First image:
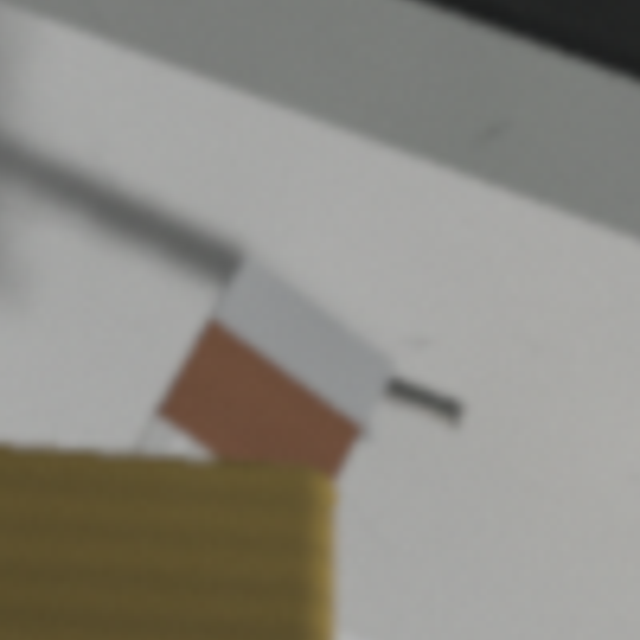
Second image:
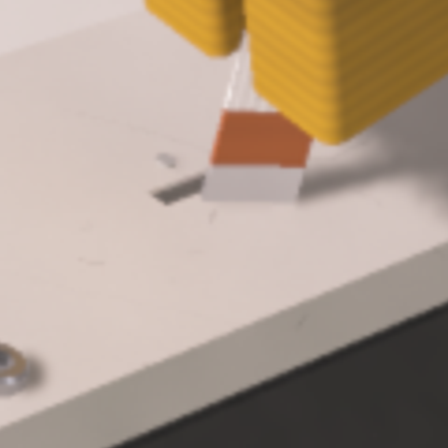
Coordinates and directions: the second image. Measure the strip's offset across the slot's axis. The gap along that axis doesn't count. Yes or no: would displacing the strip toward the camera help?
No
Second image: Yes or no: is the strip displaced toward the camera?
Yes
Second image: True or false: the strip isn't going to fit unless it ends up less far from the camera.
False
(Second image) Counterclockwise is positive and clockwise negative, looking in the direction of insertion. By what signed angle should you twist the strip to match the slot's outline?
+29°
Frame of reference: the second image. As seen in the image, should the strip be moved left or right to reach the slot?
Left
